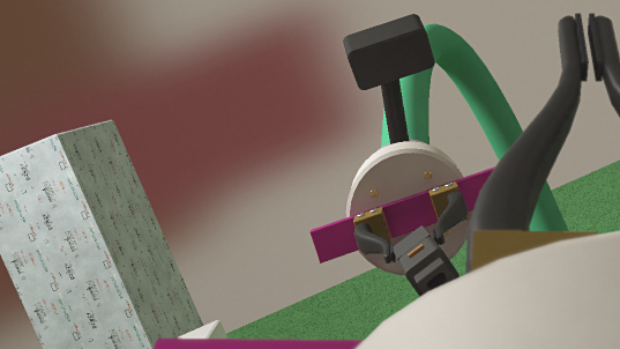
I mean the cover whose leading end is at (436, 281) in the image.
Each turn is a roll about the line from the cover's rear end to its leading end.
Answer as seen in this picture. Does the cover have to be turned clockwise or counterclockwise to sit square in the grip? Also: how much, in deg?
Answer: clockwise, 17°
